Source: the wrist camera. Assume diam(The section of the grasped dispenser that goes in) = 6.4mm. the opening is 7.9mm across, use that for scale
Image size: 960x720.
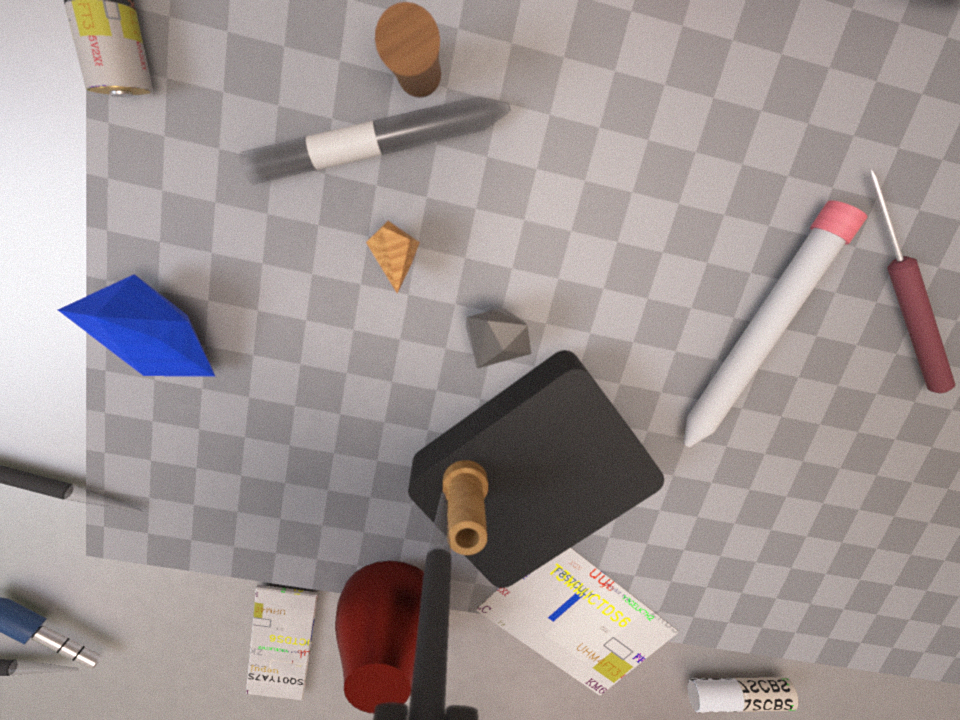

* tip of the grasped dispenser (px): [443, 493]
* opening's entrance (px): [467, 538]
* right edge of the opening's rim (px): [479, 538]
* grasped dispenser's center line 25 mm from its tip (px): [439, 547]
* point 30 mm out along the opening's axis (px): [469, 609]
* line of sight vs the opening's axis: 37.0°
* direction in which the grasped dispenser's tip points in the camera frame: [-0.02, -0.33, 0.94]
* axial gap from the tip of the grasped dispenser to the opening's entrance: 1.3 mm
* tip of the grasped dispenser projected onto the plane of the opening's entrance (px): [443, 491]
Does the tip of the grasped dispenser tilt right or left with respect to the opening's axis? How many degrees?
1.4° right
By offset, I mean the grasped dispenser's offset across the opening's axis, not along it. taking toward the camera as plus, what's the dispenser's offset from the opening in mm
+17.4 mm
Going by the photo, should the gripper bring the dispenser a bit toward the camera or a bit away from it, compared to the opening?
A bit away from the camera, 17.4 mm.
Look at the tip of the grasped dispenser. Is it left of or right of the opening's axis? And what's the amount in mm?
7.4 mm left
